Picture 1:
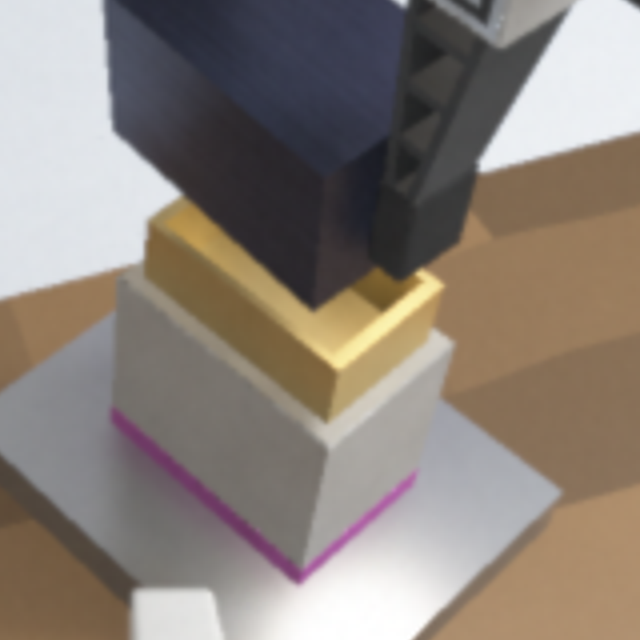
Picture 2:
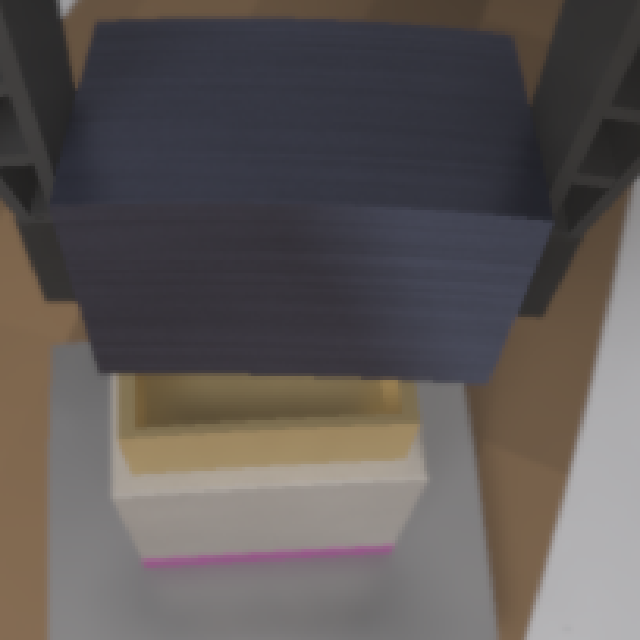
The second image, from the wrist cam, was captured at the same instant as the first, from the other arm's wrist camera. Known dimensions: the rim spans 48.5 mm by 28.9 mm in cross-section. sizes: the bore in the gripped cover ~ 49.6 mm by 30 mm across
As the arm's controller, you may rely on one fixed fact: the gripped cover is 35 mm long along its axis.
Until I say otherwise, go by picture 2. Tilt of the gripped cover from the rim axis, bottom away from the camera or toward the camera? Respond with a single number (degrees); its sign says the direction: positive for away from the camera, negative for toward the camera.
-5.4
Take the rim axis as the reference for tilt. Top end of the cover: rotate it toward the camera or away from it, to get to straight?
Toward
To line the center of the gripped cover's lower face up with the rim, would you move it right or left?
left
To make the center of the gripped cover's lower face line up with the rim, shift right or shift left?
left
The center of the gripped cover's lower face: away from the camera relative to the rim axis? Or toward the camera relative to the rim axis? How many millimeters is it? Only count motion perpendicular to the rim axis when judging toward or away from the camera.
away, 2 mm
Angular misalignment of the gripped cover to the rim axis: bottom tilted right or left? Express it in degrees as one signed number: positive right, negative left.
0.5
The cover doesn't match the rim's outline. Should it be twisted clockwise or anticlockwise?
anticlockwise
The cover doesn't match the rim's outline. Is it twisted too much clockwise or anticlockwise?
clockwise
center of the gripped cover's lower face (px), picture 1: (280, 170)
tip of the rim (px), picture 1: (292, 251)
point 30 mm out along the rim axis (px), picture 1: (311, 135)
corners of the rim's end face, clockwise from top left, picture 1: (146, 219), (251, 146), (443, 285), (339, 370)
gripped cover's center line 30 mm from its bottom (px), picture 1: (287, 48)
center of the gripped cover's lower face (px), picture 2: (295, 280)
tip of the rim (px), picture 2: (264, 349)
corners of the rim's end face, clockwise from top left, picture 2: (118, 285), (400, 271), (421, 423), (117, 439)
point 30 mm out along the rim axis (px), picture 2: (265, 245)
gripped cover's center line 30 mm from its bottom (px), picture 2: (303, 129)
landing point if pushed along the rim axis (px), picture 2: (291, 341)
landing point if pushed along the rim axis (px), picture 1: (270, 241)
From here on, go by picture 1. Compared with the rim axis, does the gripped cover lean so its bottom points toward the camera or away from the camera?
away
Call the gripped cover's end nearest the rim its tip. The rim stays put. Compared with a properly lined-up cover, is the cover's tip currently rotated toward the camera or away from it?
The tip is rotated 4.4° away from the camera.
